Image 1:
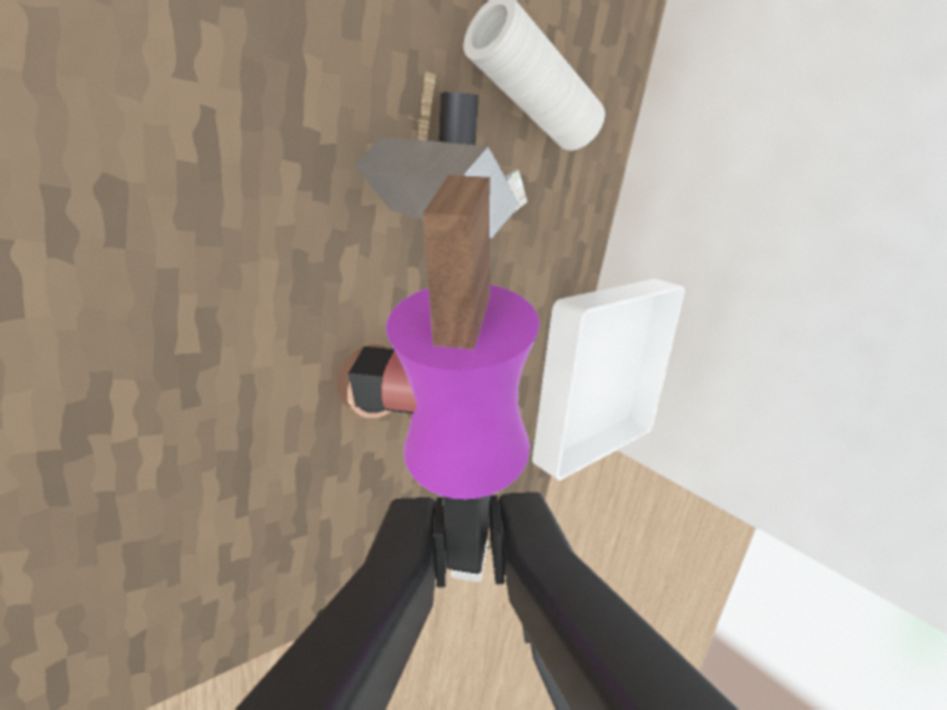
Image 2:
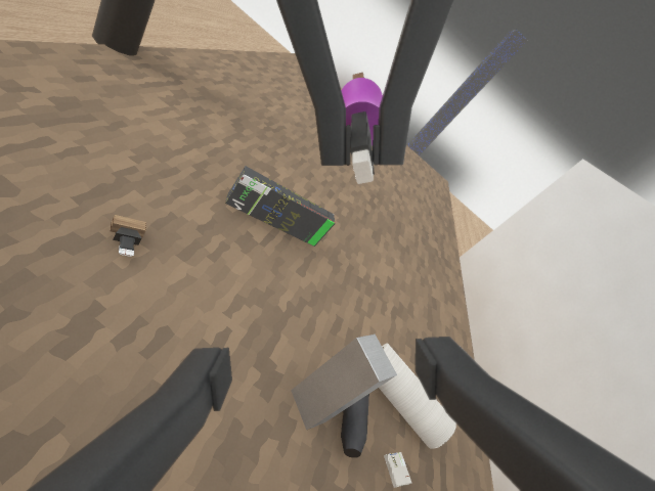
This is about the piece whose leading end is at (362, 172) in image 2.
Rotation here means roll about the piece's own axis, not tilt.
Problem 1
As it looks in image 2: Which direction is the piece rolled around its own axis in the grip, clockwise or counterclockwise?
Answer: counterclockwise

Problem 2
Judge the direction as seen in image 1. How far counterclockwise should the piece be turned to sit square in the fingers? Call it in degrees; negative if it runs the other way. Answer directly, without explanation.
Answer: 13

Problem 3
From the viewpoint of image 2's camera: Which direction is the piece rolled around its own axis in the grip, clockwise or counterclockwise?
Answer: counterclockwise

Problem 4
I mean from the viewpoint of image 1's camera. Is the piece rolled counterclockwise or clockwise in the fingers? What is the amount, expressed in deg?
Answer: clockwise, 13°
